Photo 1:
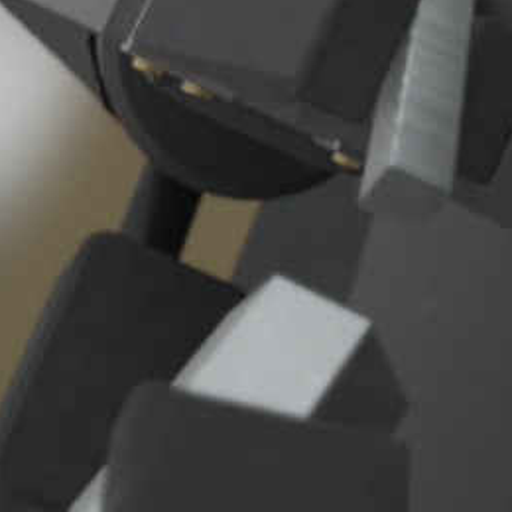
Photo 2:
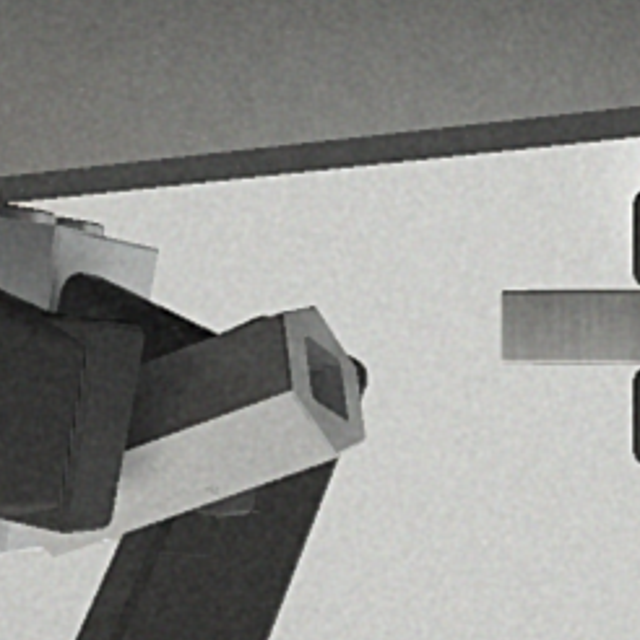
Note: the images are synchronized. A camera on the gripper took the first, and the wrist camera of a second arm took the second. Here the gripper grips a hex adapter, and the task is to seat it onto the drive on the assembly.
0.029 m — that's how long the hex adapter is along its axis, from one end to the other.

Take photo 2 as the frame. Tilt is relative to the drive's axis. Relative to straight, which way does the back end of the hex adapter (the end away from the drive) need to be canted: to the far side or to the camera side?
Far side
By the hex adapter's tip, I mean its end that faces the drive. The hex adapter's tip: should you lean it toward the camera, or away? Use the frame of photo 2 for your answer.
toward
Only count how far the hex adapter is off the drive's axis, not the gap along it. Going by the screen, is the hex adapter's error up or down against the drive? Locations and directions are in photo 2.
The error is down on the screen.
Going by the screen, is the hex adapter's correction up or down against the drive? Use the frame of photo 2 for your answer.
The correction is up on the screen.
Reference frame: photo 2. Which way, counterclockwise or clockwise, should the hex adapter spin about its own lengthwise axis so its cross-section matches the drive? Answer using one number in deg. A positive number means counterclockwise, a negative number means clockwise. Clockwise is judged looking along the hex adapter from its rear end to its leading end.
-23
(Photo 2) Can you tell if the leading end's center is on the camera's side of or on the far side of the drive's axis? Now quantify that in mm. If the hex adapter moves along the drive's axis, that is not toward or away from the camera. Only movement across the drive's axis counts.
Camera's side, 1 mm
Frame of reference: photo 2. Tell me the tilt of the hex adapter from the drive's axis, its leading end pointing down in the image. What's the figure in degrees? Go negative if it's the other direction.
-20
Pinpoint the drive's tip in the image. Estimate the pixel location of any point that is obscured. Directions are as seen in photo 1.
[404, 199]
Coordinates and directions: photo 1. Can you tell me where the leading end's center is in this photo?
[319, 355]
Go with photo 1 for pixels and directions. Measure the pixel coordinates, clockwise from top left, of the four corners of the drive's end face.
[389, 163], [454, 193], [419, 234], [356, 205]
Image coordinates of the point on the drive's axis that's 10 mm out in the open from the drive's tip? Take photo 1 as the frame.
[390, 290]
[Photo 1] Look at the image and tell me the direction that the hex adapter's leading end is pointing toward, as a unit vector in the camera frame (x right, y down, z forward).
[0.48, -0.47, 0.74]
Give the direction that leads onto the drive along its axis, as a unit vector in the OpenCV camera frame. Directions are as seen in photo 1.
[0.14, -0.58, 0.80]
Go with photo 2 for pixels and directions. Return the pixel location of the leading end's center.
[326, 378]
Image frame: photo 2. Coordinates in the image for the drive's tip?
[515, 327]
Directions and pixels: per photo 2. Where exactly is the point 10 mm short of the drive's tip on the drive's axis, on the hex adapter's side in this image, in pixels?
[410, 327]
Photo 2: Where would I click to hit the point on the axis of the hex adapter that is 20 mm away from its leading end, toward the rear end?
[137, 447]
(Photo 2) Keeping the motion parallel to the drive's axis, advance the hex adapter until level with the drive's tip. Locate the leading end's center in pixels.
[511, 381]
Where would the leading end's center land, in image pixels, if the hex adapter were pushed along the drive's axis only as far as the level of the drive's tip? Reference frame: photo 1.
[353, 182]
